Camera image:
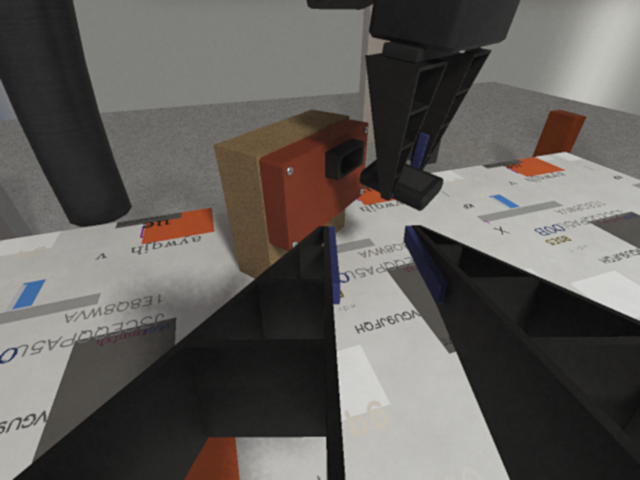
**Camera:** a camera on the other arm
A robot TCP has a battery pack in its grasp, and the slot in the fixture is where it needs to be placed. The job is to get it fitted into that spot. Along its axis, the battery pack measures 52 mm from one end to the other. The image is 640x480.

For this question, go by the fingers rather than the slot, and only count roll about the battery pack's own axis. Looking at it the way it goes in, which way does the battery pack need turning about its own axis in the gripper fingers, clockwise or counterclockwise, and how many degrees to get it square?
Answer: 10° clockwise

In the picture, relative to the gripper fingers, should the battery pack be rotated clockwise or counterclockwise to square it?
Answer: It should be rotated clockwise.

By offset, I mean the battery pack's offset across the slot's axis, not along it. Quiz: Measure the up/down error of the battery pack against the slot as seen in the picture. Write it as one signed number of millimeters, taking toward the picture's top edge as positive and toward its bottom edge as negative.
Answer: -2.6 mm

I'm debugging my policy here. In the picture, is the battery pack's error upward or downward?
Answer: Downward

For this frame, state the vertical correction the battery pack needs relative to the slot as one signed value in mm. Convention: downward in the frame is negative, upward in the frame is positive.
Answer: +2.6 mm

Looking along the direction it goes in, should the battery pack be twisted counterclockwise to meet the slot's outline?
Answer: No.

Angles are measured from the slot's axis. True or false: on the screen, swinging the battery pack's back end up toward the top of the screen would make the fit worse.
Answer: False

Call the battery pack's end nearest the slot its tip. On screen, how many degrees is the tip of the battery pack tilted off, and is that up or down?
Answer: 8°, up

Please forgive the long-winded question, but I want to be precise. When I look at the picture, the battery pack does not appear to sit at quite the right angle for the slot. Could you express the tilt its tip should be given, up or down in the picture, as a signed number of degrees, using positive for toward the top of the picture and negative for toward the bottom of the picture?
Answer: -8°
